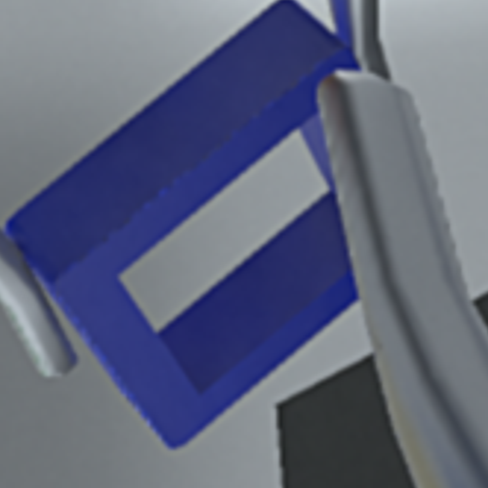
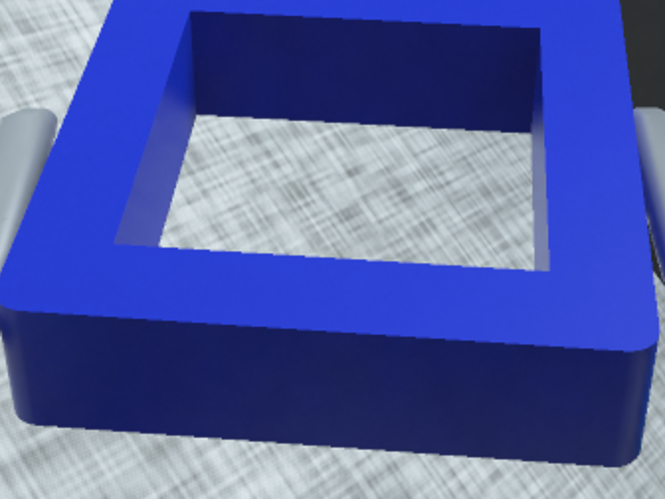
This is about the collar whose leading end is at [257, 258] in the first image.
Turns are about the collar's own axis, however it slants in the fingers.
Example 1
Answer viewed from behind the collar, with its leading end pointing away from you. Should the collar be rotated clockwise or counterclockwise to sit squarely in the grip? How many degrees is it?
5° counterclockwise

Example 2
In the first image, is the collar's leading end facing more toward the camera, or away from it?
Toward

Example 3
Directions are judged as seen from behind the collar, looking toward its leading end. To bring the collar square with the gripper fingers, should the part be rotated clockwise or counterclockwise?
Counterclockwise
